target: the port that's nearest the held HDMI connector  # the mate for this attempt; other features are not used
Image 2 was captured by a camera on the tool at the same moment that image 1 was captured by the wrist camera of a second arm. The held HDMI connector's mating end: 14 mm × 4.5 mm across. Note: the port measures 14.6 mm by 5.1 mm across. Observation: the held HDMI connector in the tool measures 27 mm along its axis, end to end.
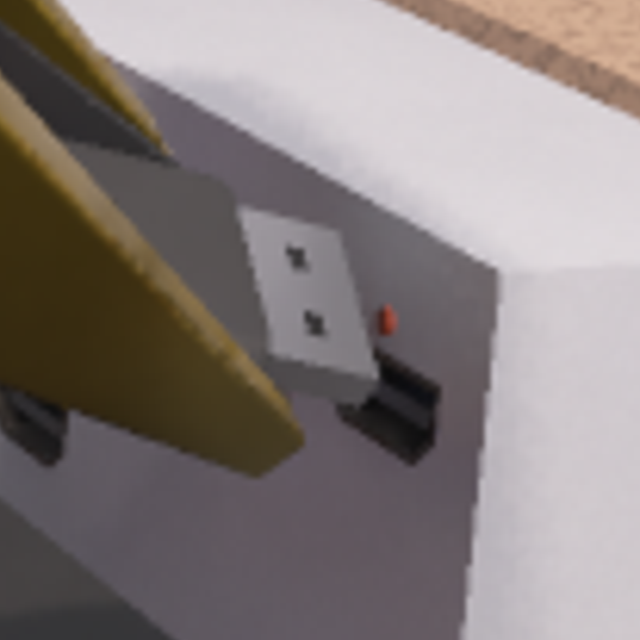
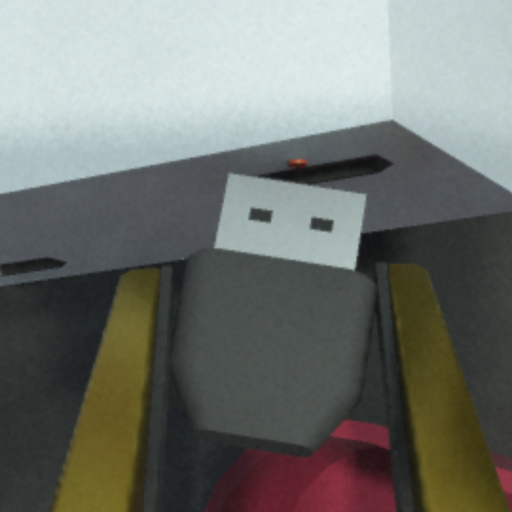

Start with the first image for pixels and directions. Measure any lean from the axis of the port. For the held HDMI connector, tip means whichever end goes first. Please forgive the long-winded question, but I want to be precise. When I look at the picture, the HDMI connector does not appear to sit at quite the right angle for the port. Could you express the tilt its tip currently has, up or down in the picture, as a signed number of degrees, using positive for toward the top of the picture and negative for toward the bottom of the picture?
-15°
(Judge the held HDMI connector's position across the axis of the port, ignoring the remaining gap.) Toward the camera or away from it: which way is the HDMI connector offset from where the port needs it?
Toward
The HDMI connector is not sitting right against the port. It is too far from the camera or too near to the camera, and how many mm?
Too near to the camera, by 1.4 mm.
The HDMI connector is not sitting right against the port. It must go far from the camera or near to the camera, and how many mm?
Far from the camera, by 1.4 mm.
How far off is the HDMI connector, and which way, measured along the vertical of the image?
4.8 mm toward the top
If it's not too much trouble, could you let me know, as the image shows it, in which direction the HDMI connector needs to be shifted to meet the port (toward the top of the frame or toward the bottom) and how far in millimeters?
Toward the bottom of the frame, 4.8 mm
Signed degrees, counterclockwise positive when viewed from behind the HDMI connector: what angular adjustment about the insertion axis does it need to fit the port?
+29
